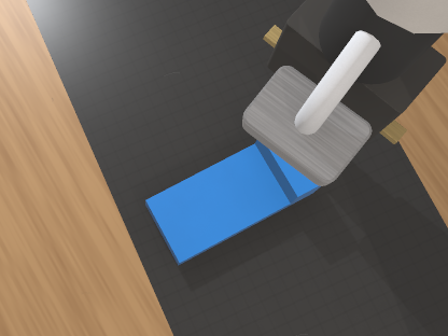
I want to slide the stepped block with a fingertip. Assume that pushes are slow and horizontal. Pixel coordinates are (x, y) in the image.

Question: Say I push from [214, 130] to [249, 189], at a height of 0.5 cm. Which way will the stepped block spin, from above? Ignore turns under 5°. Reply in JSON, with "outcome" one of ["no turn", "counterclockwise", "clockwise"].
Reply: {"outcome": "clockwise"}
